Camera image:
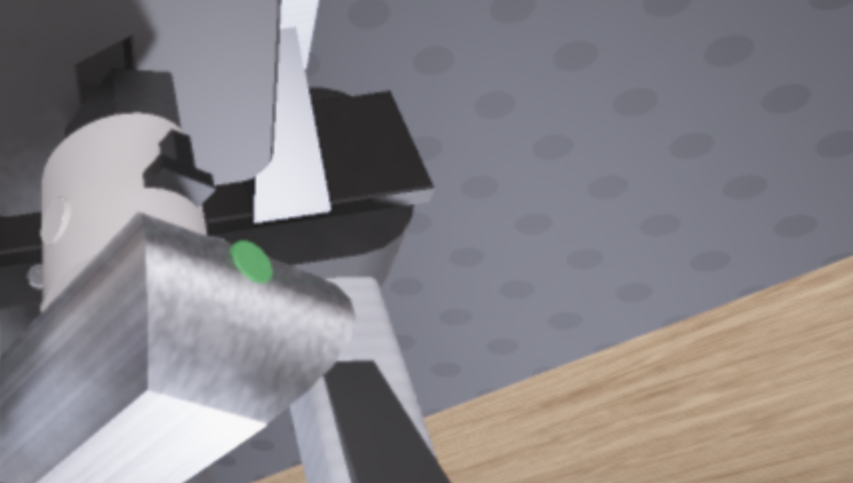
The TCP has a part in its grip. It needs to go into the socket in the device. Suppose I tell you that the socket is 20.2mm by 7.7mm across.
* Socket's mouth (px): (108, 97)
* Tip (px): (110, 106)
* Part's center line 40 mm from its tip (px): (133, 374)
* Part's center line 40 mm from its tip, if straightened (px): (165, 367)
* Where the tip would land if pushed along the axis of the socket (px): (108, 98)

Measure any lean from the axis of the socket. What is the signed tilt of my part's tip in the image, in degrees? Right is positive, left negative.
5°

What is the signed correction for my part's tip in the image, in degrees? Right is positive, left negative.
-5°

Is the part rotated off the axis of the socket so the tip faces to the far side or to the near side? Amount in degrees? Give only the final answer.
Near side, 1°

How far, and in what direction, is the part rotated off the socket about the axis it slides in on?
36 degrees clockwise

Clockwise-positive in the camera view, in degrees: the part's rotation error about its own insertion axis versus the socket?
36°
